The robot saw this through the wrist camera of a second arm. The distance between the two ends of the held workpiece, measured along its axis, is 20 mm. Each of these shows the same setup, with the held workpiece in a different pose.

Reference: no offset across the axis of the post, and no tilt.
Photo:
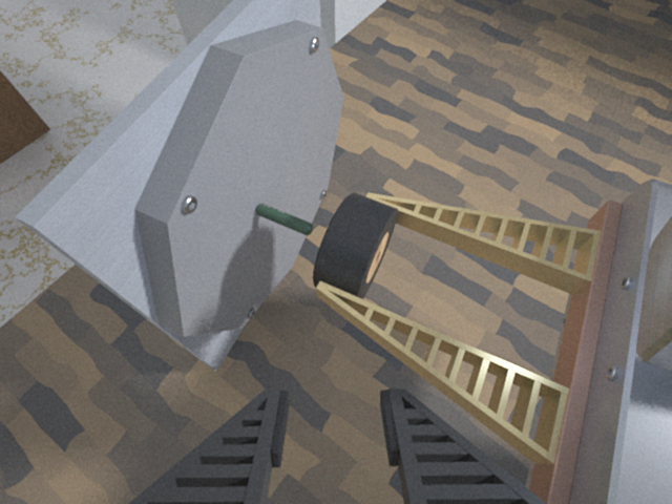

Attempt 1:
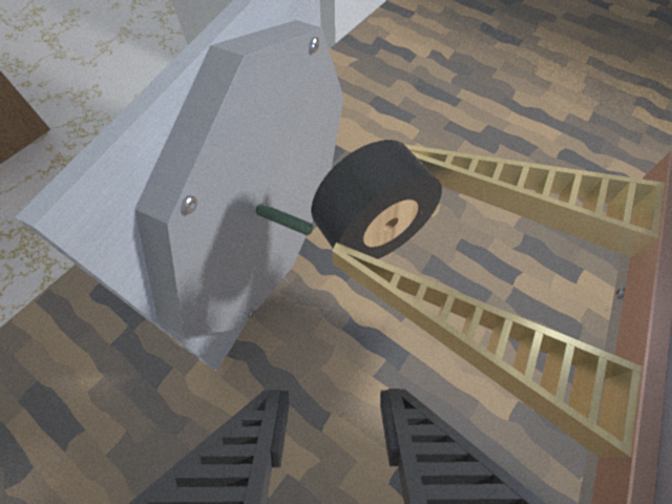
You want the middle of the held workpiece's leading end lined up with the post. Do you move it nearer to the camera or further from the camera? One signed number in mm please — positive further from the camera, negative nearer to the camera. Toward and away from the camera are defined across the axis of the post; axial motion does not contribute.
19

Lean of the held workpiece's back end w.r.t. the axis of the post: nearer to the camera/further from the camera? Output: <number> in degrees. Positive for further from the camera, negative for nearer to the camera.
-22

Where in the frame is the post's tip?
(311, 230)

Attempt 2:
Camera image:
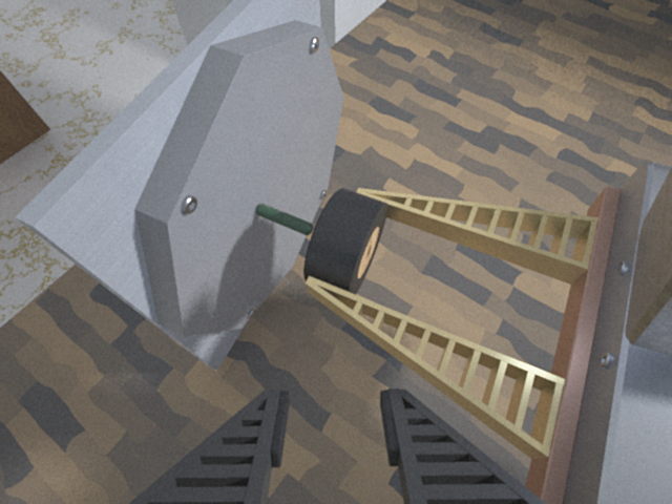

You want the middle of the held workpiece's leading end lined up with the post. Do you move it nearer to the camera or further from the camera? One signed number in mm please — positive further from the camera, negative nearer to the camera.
1

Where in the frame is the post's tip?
(311, 230)

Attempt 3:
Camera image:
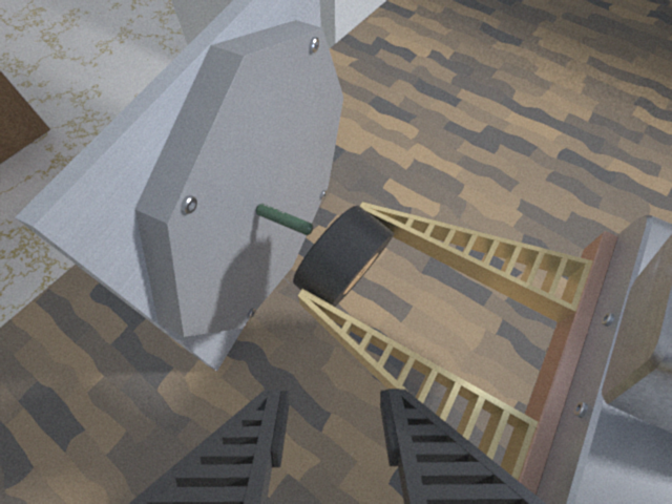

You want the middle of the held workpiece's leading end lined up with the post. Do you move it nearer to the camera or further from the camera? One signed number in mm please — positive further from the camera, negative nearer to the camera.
-1

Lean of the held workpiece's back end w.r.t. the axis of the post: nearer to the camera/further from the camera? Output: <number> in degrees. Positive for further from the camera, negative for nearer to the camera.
3

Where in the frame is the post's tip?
(311, 230)

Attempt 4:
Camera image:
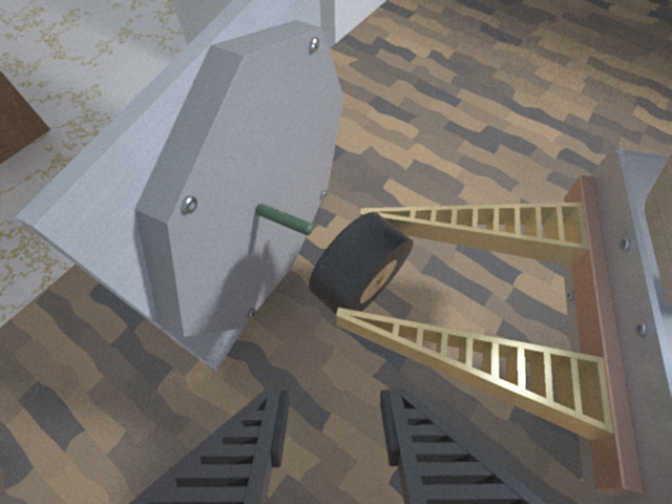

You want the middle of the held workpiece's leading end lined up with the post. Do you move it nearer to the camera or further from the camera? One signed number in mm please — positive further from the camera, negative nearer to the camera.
-1

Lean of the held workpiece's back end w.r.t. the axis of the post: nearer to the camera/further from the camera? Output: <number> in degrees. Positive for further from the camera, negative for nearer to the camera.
-7

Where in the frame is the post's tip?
(311, 230)

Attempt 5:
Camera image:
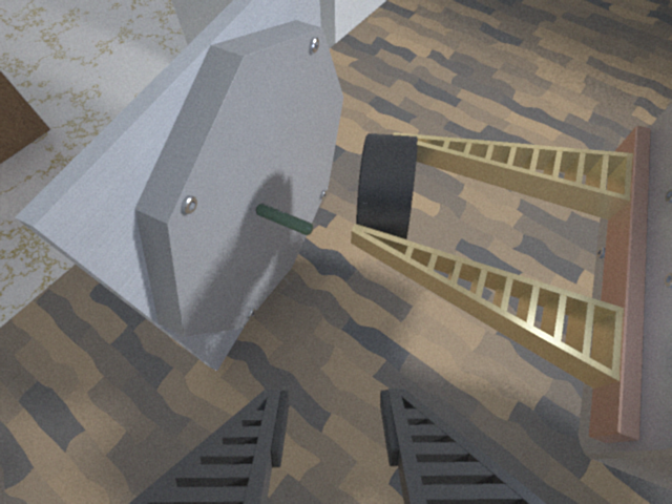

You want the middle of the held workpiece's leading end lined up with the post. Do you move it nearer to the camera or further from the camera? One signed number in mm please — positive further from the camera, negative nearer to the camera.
4

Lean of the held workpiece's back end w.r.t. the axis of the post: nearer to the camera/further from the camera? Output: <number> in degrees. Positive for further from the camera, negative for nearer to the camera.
6

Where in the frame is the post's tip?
(311, 230)

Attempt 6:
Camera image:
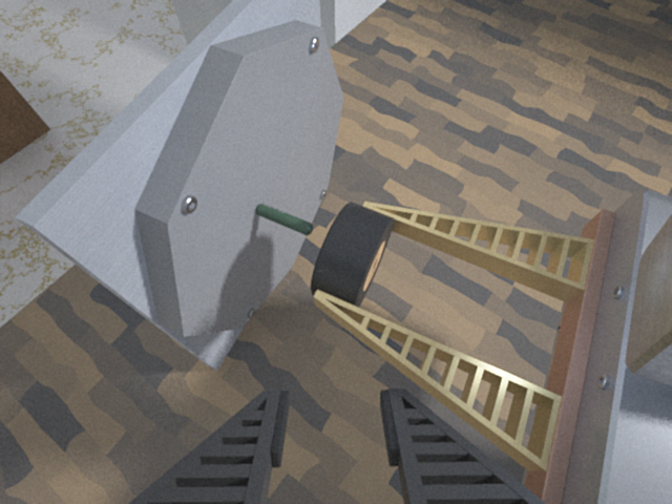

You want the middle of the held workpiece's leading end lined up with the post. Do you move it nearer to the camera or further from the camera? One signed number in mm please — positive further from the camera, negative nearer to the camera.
-2

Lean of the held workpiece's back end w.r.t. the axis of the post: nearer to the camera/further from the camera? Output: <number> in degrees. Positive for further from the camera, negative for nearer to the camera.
1

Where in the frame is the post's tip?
(311, 230)
